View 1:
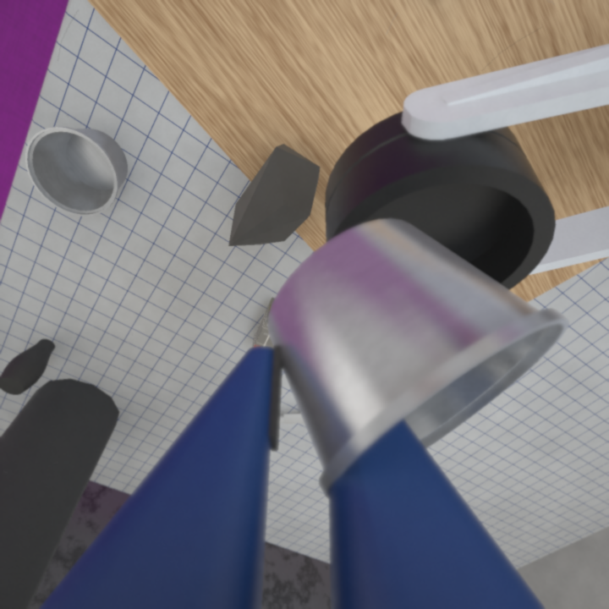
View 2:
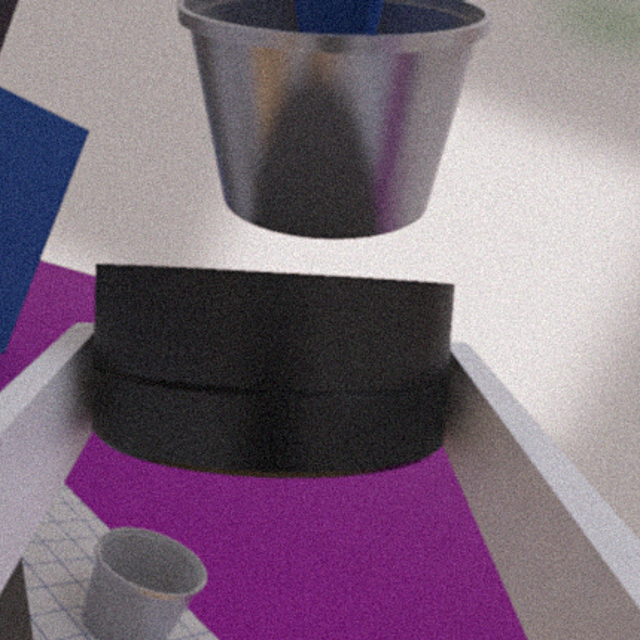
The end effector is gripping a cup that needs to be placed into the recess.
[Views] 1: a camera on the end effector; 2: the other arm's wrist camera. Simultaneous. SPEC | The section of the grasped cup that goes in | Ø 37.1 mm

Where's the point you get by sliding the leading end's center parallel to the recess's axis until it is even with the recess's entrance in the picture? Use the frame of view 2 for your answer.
(321, 278)

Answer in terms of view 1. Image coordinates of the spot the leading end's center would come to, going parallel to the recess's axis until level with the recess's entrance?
(343, 240)

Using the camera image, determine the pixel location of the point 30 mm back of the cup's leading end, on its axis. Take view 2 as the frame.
(334, 9)

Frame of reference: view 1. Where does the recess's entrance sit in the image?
(434, 258)

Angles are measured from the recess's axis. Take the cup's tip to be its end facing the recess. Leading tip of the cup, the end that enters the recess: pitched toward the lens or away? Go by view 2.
Away

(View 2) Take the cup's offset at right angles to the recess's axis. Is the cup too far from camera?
Yes

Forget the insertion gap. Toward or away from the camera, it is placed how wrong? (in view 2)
Too far away from the camera

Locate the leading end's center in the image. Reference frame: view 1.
(347, 292)

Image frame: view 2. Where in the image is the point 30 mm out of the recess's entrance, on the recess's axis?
(288, 67)

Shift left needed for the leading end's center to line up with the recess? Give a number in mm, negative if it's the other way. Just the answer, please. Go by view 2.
7

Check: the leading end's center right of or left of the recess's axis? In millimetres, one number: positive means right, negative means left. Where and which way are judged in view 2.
7

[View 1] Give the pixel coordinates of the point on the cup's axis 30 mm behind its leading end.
(443, 413)

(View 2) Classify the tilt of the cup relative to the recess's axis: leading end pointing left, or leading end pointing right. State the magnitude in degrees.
right, 1°

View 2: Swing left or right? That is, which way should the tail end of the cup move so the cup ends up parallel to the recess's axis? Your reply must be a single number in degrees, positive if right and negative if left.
1

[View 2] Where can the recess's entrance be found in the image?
(278, 274)

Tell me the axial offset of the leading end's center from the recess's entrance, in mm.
15 mm

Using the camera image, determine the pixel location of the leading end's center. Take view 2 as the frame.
(326, 194)

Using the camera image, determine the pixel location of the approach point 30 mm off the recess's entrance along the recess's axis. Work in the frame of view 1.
(461, 370)
